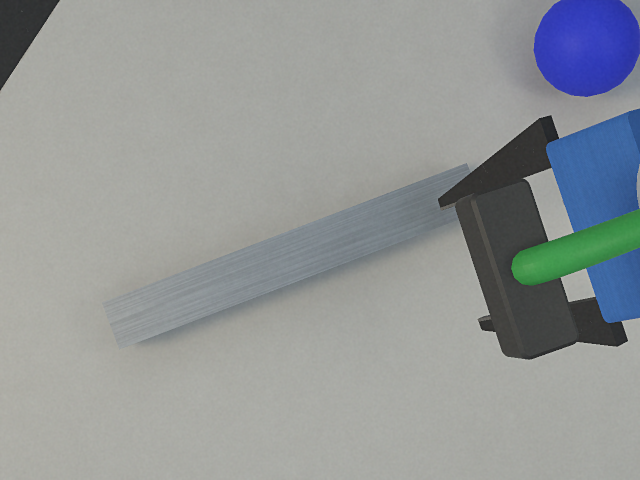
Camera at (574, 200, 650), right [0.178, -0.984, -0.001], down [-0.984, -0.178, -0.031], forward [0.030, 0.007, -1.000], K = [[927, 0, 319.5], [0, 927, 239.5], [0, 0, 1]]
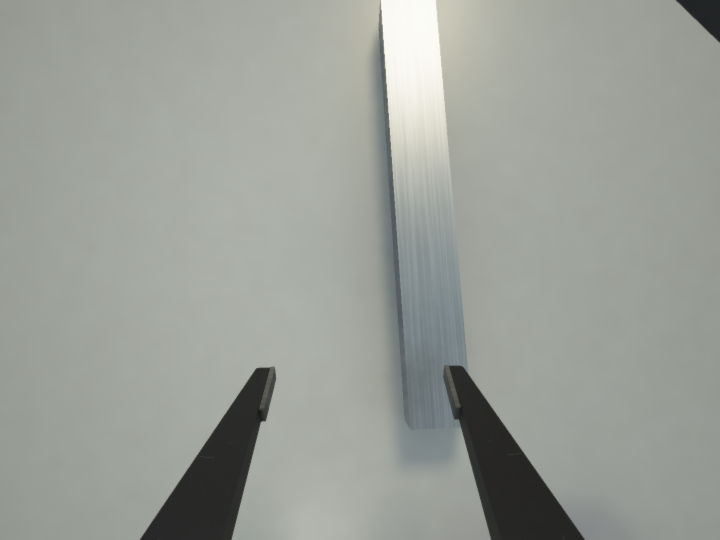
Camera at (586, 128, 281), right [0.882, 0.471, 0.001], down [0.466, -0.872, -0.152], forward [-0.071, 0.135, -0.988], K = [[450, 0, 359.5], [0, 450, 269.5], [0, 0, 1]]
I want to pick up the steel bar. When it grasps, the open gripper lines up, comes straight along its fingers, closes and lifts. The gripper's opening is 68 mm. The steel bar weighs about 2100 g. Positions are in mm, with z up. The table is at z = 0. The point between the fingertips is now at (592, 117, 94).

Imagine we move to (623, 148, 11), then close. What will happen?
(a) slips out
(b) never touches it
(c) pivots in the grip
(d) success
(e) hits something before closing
c

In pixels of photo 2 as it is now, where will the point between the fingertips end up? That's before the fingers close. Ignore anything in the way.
(430, 338)

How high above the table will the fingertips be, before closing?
11 mm

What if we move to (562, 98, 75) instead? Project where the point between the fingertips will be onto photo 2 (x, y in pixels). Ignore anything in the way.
(280, 373)

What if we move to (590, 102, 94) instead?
(336, 403)

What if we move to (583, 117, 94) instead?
(339, 360)

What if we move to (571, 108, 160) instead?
(272, 381)

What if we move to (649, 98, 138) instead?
(500, 534)

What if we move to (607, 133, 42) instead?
(399, 349)
